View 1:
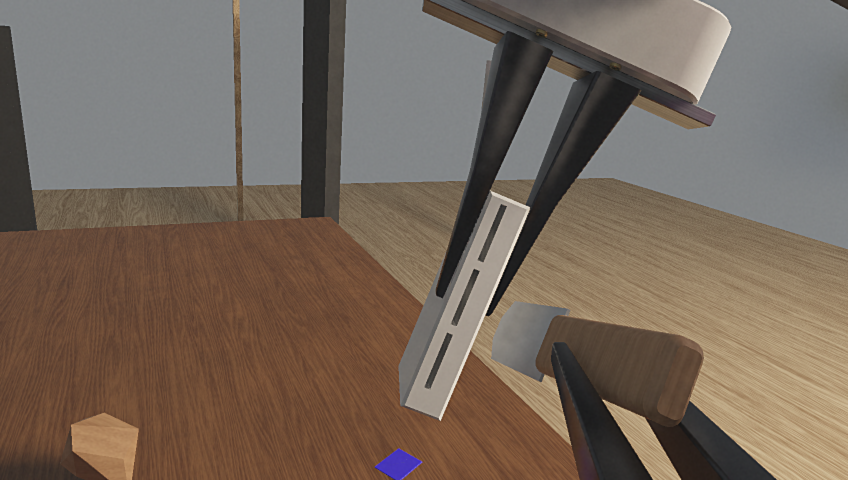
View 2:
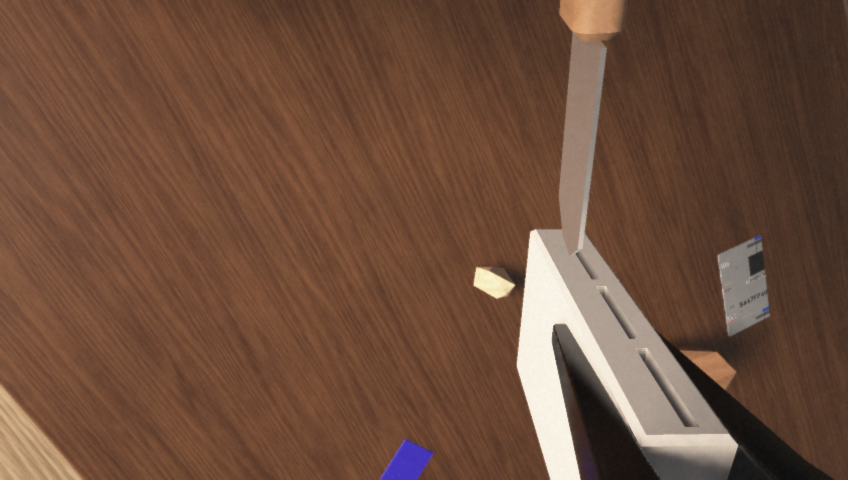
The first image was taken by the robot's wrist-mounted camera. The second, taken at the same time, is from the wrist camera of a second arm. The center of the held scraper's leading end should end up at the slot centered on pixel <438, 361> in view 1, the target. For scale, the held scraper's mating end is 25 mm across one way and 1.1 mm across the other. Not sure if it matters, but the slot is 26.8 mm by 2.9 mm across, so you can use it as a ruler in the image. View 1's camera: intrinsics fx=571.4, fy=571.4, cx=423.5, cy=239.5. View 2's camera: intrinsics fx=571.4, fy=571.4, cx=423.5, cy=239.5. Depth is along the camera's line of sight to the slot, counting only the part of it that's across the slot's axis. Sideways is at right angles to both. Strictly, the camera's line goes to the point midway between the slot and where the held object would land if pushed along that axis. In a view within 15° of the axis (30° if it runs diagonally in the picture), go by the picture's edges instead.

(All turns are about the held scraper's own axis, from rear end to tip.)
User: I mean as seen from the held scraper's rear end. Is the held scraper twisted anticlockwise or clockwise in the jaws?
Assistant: Clockwise

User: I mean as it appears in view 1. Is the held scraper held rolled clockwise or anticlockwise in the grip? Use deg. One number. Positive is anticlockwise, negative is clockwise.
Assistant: -24.2

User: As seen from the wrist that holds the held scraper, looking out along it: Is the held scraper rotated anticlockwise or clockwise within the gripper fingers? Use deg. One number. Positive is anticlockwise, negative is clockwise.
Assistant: -24.2
